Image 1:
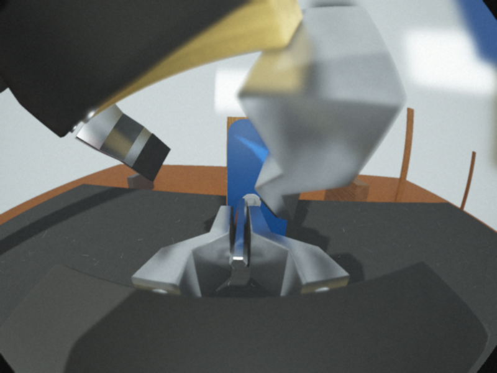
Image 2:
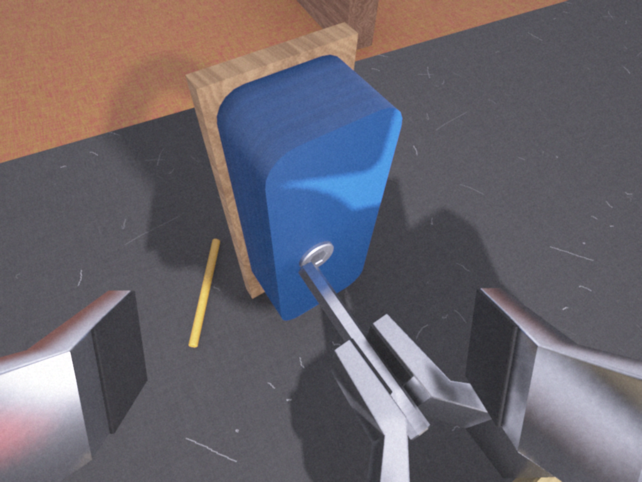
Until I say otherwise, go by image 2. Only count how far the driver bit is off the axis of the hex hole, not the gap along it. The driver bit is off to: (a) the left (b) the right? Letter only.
a
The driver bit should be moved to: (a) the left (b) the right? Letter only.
b
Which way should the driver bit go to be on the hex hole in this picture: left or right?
right
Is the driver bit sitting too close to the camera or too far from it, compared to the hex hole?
Too close
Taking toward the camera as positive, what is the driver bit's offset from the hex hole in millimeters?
3.0 mm
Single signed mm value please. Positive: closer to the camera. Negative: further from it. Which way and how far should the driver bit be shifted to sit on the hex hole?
-3.0
